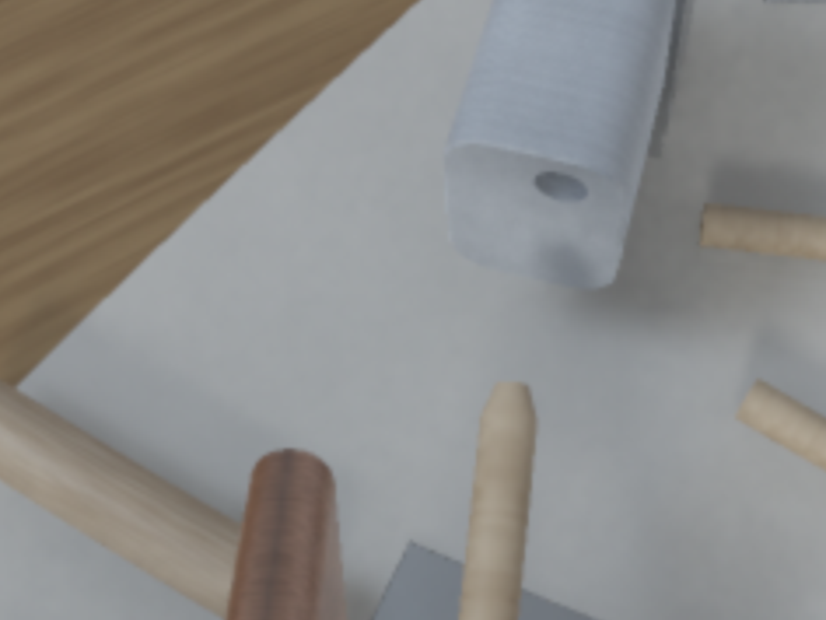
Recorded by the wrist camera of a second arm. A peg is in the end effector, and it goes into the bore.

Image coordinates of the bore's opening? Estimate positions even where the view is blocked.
(560, 187)
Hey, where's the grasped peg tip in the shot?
(512, 385)
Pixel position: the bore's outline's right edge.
(587, 194)
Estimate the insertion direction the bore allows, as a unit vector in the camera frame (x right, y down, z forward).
[0.25, -0.85, 0.47]
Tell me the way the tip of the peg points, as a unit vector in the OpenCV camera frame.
[0.10, -0.92, 0.37]
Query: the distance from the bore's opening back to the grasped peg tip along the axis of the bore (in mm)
41.5 mm
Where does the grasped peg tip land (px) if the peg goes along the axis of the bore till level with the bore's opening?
(563, 200)
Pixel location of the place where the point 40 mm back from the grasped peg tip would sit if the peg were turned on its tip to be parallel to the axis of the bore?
(457, 583)
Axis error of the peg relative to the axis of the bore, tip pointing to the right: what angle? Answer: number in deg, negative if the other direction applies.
-9
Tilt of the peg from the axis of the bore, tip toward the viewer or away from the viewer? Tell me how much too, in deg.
toward, 6°
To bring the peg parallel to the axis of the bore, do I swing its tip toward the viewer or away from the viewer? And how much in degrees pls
away, 6°
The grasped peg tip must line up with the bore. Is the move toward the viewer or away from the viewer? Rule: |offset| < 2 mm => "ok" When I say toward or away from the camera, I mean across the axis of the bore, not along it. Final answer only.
toward
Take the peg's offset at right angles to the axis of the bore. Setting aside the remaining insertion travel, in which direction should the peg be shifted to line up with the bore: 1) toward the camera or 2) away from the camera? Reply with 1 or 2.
1
